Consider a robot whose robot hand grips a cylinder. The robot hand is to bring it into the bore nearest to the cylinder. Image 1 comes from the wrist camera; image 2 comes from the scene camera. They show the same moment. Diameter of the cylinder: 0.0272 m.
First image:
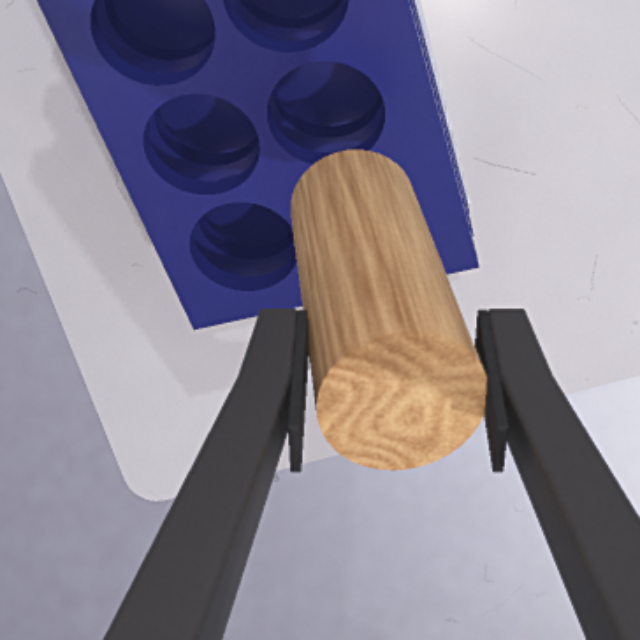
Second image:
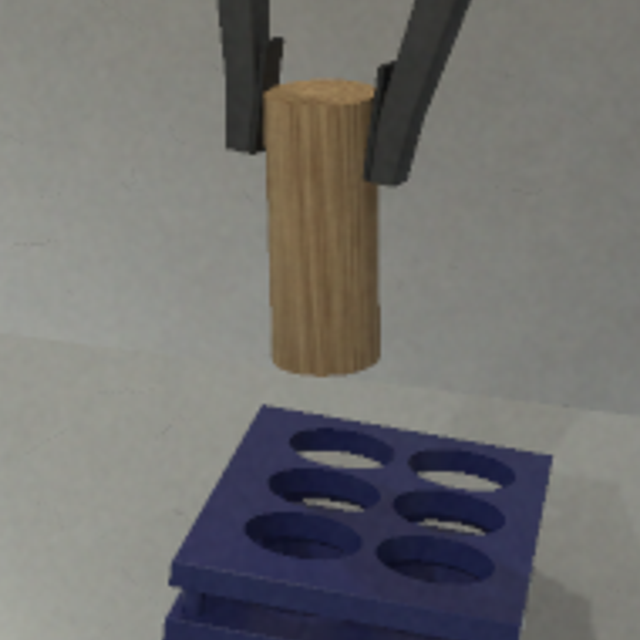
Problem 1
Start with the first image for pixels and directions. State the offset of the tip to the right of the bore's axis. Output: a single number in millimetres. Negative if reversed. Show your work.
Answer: Tip at (352,206), bore at (326,115)
Gap along the axis ≈ 32.2 mm
Pushed straight in, it lands at (353,135)
Its miss has a component of 28.4 px to the right
Scale that way ≈ 4.08 px/mm
Offset = 28.4 / 4.08 = 7.0 mm
Answer: 7.0
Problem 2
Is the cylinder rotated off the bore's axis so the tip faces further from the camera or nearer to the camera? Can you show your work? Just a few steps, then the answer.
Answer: If it were straight, the cylinder would be seen about 33° from end-on
It's seen about 28° from end-on
Its back end leans 33 - 28 = 5° nearer to the camera, so its tip points further from the camera
Answer: further
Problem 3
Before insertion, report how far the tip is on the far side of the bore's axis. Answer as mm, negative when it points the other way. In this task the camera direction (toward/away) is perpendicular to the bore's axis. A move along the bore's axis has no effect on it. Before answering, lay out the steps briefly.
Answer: The first image: tip at (352,206), bore at (326,115)
The second image: tip at (326,357), bore at (323,489)
Let g be the gap along the axis, d the offset away from the first image's camera, and s the offset to the right in the first image
s ≈ 7.0 mm
In the first image it looks 19.5 mm out along the axis: 0.46 g + 0.89 d - 0.03 s = 19.5
In the second image it looks 32.8 mm out along the axis: 0.93 g + 0.33 d + 0.15 s = 32.8
Solving: g = 32.2 mm, d = 5.5 mm
Answer: 5.5
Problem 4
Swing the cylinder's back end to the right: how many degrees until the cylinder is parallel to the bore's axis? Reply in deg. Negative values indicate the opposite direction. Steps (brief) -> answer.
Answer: Tip at (352,206)
50 mm back along its center line: (387,341)
If it were straight, that would be at (351,363)
The difference has a component of 35.1 px to the right
At about 5.81 px/mm, that's 35.1 / 5.81 = 6.0 mm
Its back end leans asin(6.0 / 50) = 7° that way, so its tip points to the left
Answer: -7
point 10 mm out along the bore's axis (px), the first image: (324,134)
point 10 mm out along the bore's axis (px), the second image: (329,452)
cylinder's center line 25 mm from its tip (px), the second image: (324,261)
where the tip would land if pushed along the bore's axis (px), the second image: (309,476)
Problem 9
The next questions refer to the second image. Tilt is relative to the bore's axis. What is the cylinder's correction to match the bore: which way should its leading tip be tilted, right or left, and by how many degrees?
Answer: Left, 9 degrees
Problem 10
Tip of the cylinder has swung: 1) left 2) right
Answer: 2
